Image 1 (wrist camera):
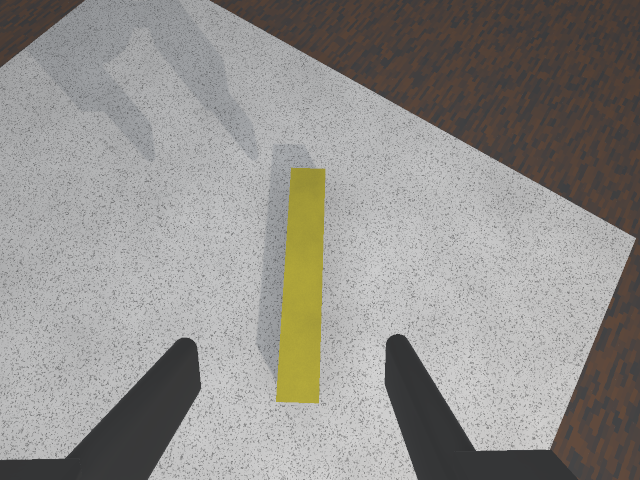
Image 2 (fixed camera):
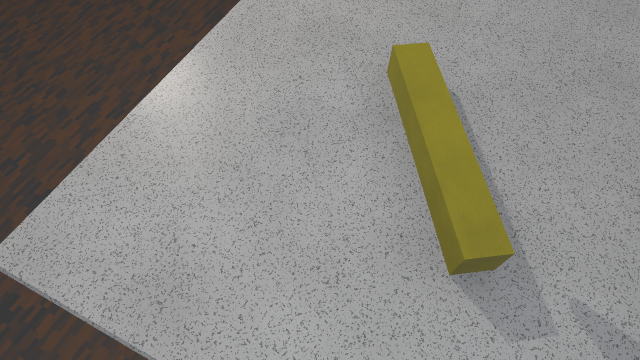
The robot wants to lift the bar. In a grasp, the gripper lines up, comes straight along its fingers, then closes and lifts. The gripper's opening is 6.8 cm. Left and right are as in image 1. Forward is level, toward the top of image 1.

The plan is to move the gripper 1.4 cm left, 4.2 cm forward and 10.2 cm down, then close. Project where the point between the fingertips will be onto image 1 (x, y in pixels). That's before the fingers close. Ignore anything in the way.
(288, 281)

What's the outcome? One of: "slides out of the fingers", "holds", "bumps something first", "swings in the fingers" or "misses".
holds

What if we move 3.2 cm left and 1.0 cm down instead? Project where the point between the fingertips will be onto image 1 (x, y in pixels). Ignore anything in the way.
(215, 360)

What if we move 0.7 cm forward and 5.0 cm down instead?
(301, 334)

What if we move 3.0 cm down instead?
(298, 353)

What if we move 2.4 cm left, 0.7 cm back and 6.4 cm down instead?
(261, 357)

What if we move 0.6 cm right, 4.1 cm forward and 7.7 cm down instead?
(314, 278)

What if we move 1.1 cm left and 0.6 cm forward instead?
(263, 349)

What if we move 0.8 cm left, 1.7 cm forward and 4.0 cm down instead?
(286, 315)

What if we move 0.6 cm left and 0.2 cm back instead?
(275, 370)
